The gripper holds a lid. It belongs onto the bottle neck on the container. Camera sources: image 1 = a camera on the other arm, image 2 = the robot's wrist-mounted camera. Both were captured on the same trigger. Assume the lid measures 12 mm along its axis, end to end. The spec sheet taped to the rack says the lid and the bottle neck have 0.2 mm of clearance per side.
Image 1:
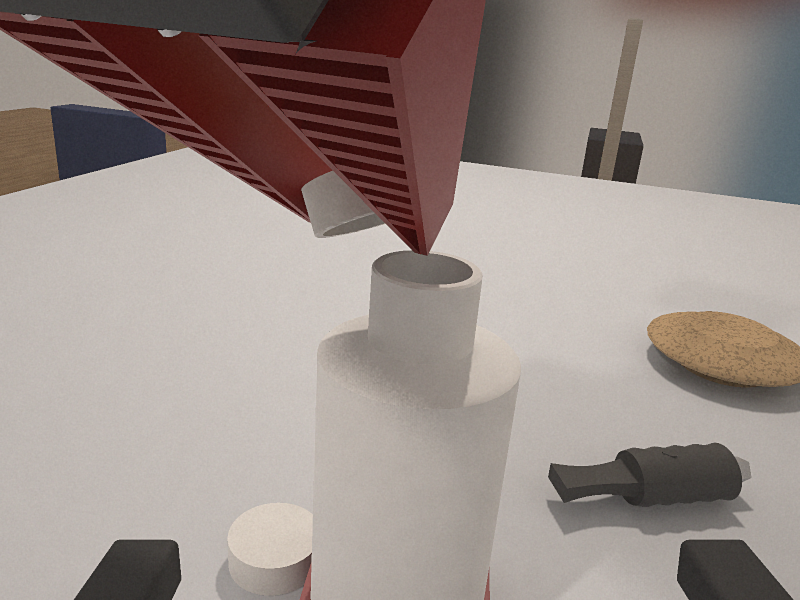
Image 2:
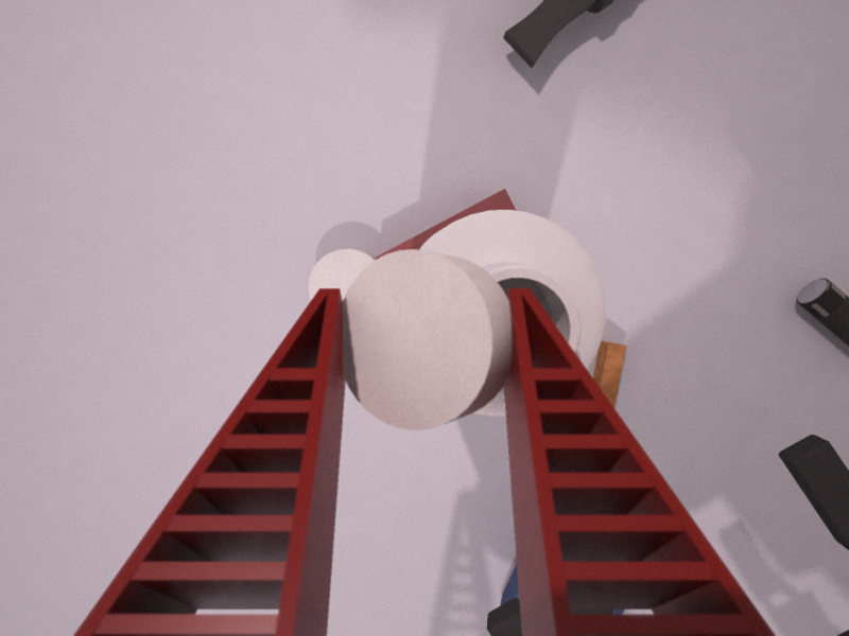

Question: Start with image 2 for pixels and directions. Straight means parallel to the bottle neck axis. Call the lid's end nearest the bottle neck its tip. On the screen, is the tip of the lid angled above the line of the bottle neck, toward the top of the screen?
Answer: No

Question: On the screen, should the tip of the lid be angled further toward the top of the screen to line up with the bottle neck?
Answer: Yes

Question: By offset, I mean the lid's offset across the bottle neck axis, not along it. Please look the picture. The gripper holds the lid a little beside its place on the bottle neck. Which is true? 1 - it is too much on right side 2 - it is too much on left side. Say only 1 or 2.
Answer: 2

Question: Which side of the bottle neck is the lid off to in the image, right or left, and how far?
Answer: Left, 16.6 mm

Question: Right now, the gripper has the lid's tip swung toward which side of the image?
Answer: Right

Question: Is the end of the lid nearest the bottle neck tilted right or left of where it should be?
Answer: right
